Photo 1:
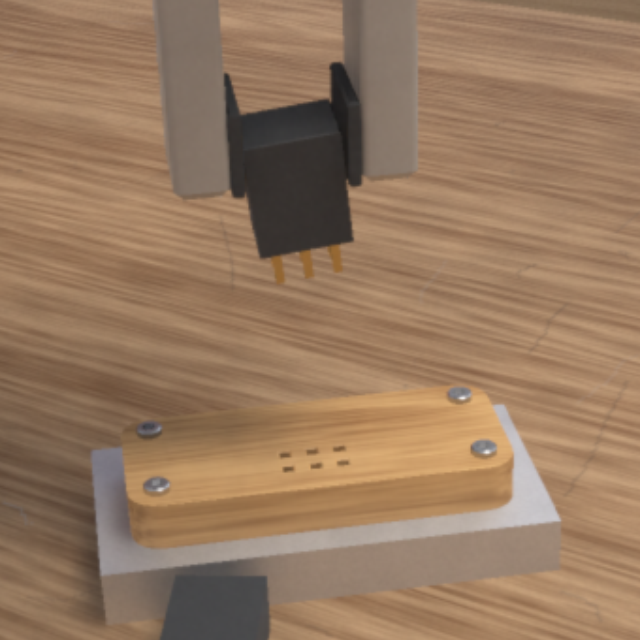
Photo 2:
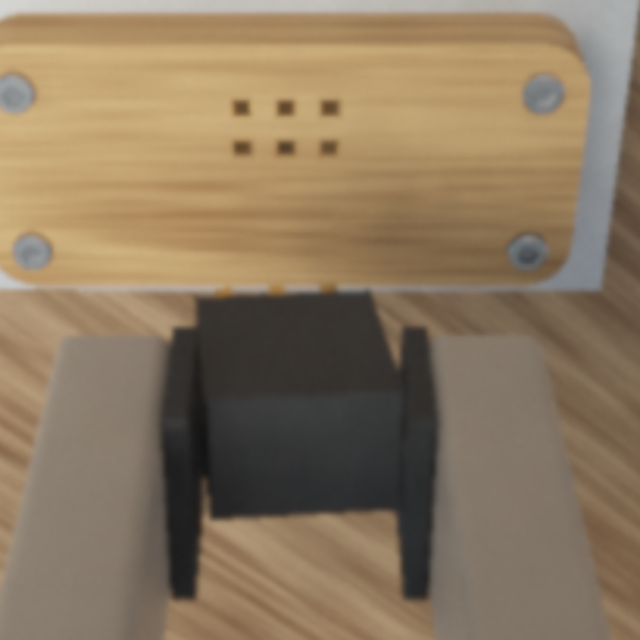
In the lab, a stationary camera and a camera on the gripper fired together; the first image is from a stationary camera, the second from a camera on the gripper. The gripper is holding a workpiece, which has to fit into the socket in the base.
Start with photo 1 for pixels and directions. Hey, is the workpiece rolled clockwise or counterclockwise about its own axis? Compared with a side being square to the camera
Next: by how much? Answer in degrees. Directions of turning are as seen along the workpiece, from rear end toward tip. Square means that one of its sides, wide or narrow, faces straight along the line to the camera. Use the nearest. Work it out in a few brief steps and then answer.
Across its tip, its midline runs from (273, 273) to (339, 260)
Square to the camera, that would run from (273, 271) to (340, 262)
So it's rolled about 4° counterclockwise
Answer: Counterclockwise, 4 deg
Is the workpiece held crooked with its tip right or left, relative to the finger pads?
Right
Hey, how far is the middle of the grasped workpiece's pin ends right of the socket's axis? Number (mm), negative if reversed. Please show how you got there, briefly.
Tip at (306, 267), socket at (313, 457)
Gap along the axis ≈ 38.4 mm
Pushed straight in, it lands at (316, 455)
Its miss has a component of 2.8 px right
Scale that way ≈ 5.41 px/mm
Offset = 2.8 / 5.41 = 0.5 mm
Answer: 0.5
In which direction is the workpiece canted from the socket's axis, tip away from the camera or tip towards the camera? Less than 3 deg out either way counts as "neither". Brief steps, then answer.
If it were straight, the workpiece would be seen about 65° from end-on
It's seen about 54° from end-on
Its rear end leans 65 - 54 = 11° towards the camera, so its tip points away from the camera
Answer: Away
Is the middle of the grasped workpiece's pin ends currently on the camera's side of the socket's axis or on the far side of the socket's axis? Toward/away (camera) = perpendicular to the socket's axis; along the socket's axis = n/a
Far side
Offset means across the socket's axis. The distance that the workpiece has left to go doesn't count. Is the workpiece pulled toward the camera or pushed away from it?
pushed
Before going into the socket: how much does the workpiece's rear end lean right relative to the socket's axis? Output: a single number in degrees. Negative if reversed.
-4
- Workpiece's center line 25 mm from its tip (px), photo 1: (289, 145)
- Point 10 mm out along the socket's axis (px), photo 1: (311, 410)
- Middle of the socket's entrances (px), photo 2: (286, 129)
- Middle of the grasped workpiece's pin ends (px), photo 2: (276, 317)
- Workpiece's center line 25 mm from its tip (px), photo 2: (301, 434)
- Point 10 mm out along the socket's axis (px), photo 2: (285, 170)
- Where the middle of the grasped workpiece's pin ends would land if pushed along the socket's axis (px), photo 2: (280, 135)
